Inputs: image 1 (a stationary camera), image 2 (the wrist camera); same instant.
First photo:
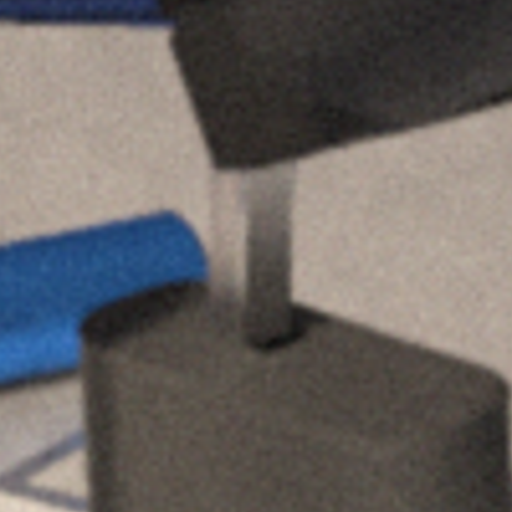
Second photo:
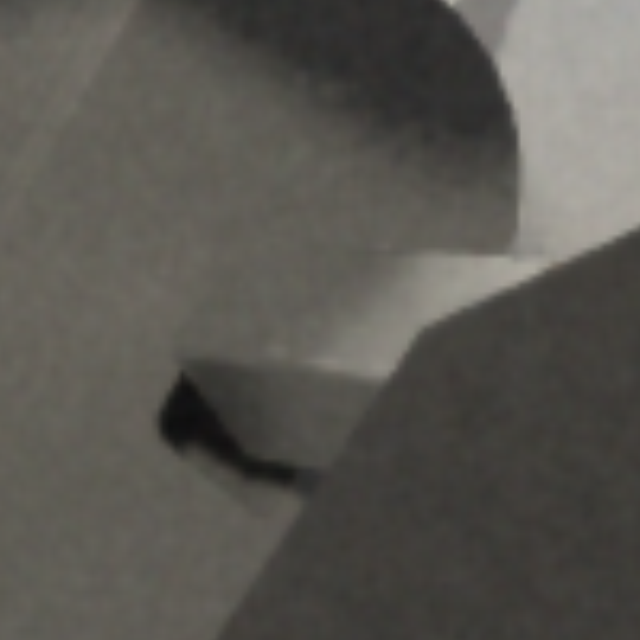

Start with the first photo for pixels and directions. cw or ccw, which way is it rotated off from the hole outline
cw

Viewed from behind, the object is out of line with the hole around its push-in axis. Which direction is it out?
Clockwise

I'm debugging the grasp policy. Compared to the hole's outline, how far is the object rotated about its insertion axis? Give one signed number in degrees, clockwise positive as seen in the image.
12.5°

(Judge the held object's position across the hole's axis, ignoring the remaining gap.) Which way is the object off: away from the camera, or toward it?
away

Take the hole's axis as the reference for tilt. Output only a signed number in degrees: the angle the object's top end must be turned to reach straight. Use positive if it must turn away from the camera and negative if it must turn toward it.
6.1

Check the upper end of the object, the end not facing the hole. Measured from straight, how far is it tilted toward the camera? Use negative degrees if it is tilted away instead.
6.1°

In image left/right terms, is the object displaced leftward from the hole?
Yes

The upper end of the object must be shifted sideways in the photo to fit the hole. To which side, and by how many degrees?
Left, 3.0°

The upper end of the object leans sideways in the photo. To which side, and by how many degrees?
Right, 3.0°

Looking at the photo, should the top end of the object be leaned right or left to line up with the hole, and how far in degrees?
Left, 3.0°
